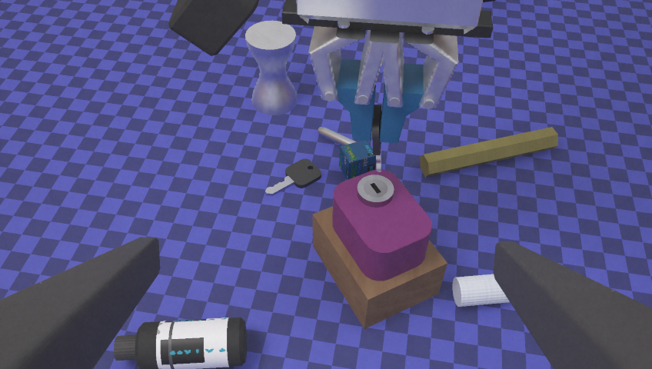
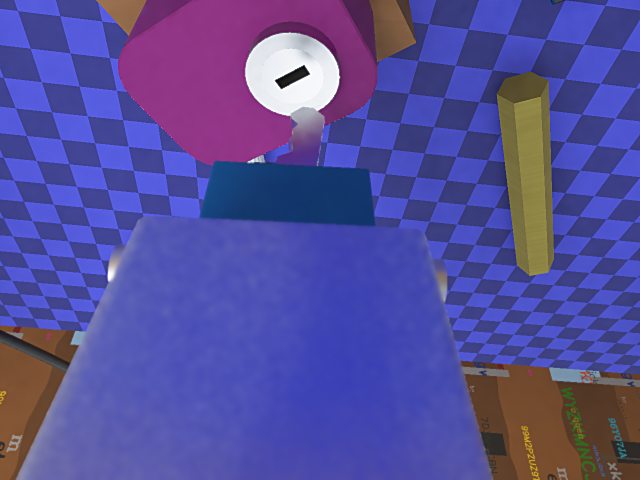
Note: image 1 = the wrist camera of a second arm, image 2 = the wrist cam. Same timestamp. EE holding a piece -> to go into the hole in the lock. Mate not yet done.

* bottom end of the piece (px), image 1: x=379, y=170
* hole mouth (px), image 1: x=375, y=188
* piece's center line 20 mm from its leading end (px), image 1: x=377, y=145
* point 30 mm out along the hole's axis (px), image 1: x=380, y=149
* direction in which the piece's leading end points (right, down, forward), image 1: [0.10, 0.62, 0.78]
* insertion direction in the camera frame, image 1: [-0.01, 0.67, 0.74]
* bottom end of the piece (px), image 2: x=307, y=112
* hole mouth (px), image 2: x=292, y=77
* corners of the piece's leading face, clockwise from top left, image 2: x=302, y=106, x=313, y=107, x=312, y=117, x=302, y=116
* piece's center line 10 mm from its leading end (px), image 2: x=302, y=139
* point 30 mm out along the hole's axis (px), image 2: x=282, y=173
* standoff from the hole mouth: 10.6 mm
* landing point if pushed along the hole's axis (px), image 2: x=309, y=82
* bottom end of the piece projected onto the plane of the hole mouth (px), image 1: x=377, y=183

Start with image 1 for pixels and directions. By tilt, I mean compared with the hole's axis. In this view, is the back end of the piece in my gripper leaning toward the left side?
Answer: Yes

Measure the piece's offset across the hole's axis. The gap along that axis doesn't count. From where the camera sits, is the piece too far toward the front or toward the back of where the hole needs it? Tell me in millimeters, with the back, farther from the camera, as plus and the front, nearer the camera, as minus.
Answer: +3.8 mm

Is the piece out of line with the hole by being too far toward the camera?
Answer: No

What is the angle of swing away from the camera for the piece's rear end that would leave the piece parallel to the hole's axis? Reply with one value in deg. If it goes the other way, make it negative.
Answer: 4

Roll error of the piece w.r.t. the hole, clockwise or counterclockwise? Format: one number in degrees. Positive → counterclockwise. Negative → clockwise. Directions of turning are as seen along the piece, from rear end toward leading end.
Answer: -34

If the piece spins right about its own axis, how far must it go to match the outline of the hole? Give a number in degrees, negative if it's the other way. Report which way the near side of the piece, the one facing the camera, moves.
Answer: 34
